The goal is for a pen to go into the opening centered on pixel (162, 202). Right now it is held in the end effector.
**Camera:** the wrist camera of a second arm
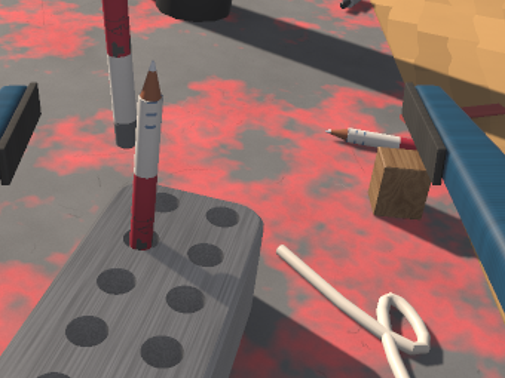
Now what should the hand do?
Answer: Swing the pen's upper end 7° right, pivoting on its lower end. Move the pen 13 mm right and 8 mm away from the camera. Then push it straight in.
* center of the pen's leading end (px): x=127, y=144
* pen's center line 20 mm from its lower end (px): x=122, y=91
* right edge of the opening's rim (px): x=179, y=203
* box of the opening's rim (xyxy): [145, 192, 179, 212]
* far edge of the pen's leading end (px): x=127, y=139
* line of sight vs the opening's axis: 55°
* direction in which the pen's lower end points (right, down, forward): [0.01, 0.87, 0.50]
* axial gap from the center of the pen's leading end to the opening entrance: 29 mm
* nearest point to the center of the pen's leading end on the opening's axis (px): x=168, y=133
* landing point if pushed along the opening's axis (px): x=123, y=214
